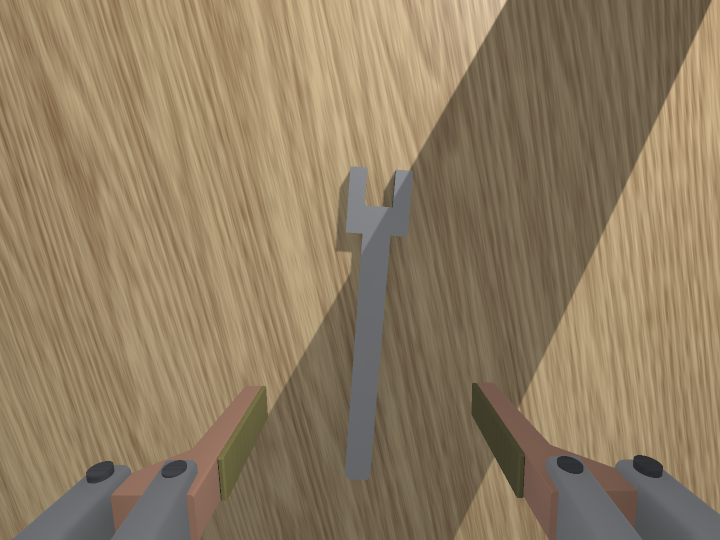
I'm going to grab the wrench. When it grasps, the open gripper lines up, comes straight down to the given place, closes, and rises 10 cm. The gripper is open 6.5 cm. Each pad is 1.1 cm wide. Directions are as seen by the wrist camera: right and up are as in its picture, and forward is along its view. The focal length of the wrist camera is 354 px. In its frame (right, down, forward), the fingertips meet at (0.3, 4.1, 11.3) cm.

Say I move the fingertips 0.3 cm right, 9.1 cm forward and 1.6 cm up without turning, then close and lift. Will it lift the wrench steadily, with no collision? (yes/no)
yes

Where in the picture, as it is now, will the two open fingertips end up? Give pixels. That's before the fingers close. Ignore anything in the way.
(313, 315) and (425, 313)

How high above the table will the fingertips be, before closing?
0.5 cm
